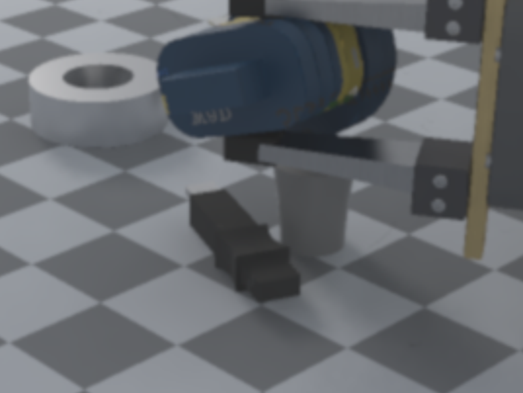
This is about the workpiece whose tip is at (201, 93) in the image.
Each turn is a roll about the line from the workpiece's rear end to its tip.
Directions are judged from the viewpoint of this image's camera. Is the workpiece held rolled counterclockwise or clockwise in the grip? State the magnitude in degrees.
Counterclockwise, 19°
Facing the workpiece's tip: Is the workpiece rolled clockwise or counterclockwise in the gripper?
Counterclockwise
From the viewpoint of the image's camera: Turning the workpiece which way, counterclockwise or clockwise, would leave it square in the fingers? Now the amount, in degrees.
Clockwise, 19°
